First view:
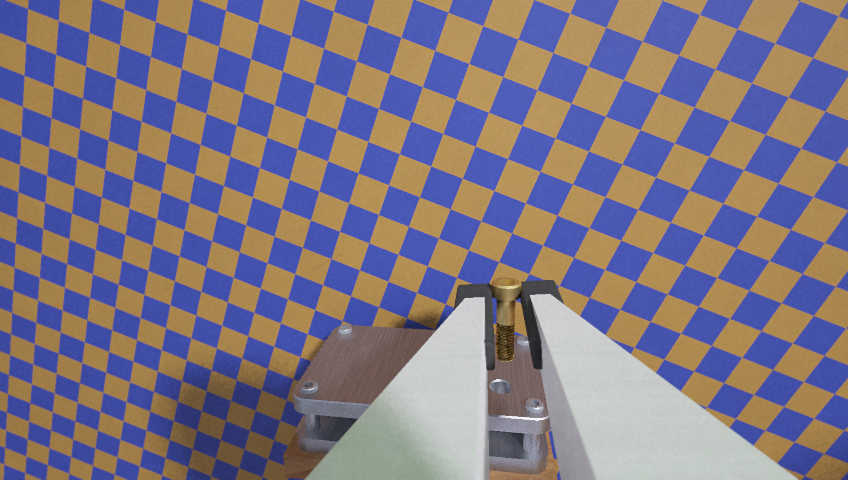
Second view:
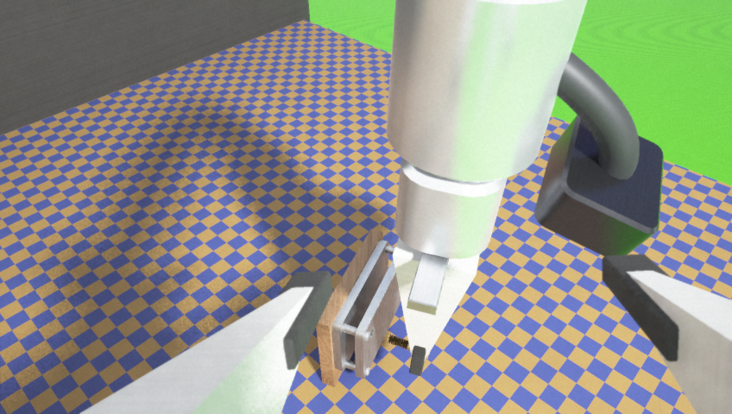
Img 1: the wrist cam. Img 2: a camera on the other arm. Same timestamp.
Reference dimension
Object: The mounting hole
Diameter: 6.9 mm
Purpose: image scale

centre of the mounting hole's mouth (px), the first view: [500, 386]
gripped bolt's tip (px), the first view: [504, 357]
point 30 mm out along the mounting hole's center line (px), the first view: [505, 304]
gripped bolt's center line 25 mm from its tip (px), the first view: [506, 285]
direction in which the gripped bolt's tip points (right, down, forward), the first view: [0.03, 0.97, 0.25]
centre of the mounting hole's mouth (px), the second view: [372, 332]
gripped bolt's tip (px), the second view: [388, 338]
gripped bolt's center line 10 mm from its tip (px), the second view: [404, 343]
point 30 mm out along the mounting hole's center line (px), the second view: [417, 347]
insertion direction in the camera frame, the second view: [-0.92, -0.25, 0.29]
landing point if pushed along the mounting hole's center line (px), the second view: [372, 332]
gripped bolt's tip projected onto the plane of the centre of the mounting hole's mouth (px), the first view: [503, 387]

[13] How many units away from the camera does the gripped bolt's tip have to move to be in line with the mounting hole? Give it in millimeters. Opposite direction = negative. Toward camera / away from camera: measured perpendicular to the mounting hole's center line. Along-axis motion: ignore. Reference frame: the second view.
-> 0.6

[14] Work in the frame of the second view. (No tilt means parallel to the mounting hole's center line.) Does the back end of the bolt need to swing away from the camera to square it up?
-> No

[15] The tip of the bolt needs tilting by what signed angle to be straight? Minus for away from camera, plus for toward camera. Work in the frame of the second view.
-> -3°

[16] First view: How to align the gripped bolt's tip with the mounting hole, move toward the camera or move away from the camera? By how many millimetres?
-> away, 0.2 mm
